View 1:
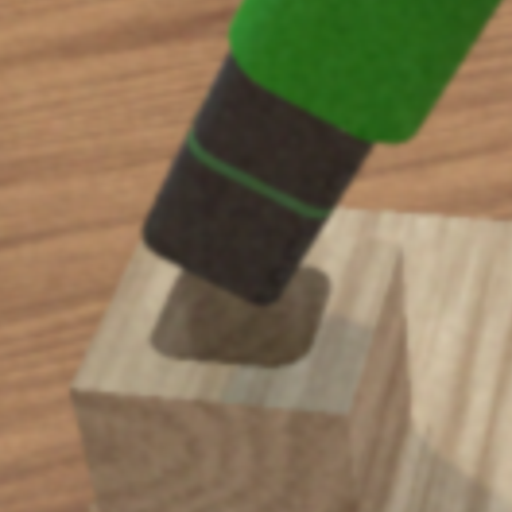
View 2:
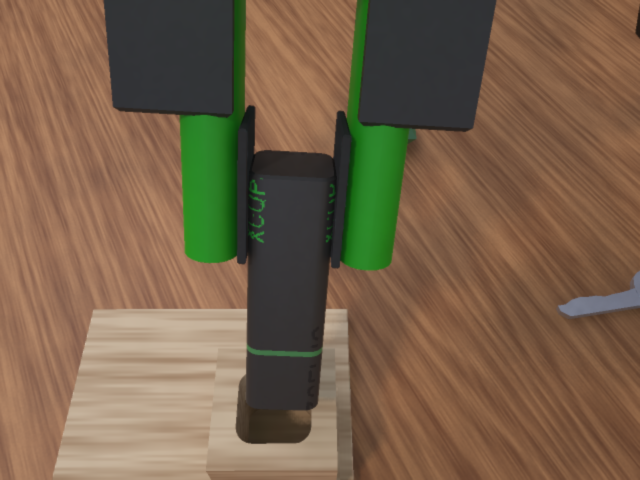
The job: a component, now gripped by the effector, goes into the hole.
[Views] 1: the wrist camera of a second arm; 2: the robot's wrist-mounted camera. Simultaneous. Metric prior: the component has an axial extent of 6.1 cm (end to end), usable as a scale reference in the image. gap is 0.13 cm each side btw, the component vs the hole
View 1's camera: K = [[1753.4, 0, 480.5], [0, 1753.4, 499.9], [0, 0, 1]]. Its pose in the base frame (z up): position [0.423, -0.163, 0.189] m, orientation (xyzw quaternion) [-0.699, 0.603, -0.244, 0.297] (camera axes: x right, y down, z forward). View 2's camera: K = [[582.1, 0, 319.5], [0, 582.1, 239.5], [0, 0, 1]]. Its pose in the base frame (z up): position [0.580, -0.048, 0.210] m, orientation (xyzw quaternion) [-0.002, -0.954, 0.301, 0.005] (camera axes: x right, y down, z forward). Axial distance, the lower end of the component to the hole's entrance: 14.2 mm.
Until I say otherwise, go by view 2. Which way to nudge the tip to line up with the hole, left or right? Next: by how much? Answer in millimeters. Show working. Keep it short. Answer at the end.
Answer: Tip at (282, 387), hole at (274, 405)
Gap along the axis ≈ 14.2 mm
Pushed straight in, it lands at (284, 405)
Its miss has a component of 10.5 px right
Scale that way ≈ 3.59 px/mm
Offset = 10.5 / 3.59 = 2.9 mm
=> 2.9 mm left

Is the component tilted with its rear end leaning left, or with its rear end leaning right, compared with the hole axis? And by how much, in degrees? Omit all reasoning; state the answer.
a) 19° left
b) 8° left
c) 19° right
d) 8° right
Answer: d

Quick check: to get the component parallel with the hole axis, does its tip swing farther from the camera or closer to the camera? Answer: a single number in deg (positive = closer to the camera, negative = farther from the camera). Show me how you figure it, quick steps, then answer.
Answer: If it were straight, the component would be seen about 21° from end-on
It's seen about 50° from end-on
Its rear end leans 50 - 21 = 29° farther from the camera, so its tip points closer to the camera
=> -29
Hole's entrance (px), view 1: (242, 311)
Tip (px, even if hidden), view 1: (223, 233)
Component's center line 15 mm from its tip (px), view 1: (270, 150)
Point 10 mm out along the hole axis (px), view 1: (233, 247)
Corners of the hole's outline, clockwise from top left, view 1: (185, 255), (339, 268), (304, 371), (140, 356)
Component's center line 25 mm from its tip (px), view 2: (286, 305)
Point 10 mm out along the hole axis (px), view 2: (272, 393)
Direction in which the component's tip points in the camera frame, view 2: [-0.07, 0.90, 0.43]
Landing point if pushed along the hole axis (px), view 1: (236, 325)
